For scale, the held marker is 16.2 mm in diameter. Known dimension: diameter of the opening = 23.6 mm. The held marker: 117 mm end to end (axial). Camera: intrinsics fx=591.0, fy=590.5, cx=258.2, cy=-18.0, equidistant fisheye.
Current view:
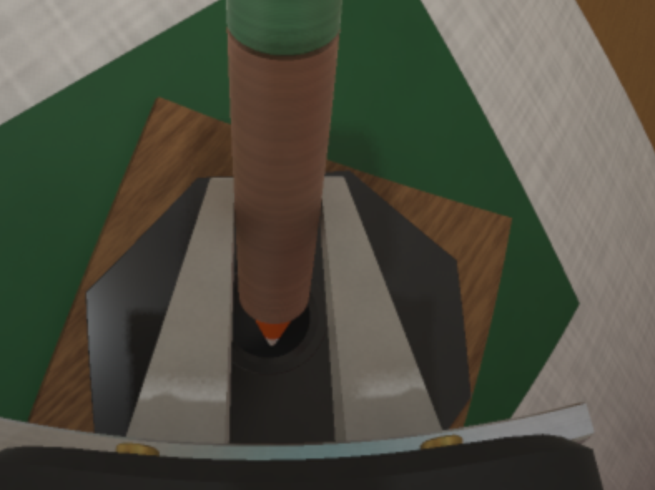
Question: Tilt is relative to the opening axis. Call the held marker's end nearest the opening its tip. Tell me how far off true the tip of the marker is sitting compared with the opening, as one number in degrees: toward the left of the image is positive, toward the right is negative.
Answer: -10°
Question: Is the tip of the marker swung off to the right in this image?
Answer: Yes.
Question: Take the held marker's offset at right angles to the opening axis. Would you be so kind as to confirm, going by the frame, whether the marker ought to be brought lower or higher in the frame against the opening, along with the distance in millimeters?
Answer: Higher, 6.6 mm
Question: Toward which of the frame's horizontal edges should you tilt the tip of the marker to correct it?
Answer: Toward the top edge
